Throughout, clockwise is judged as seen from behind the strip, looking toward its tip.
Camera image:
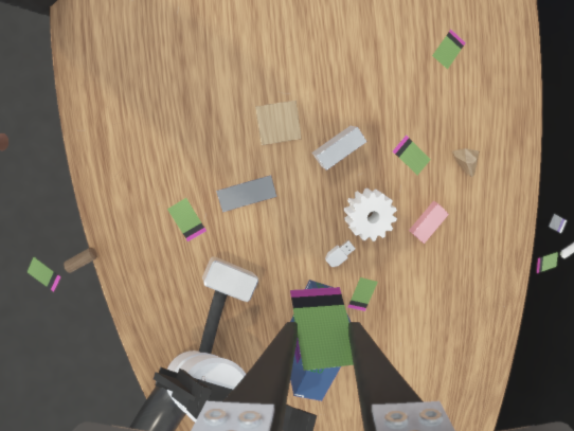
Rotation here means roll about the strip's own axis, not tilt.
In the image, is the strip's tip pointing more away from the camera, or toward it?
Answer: away
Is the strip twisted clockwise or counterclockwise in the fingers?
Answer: clockwise
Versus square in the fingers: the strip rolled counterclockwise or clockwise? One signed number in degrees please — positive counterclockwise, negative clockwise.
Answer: -8
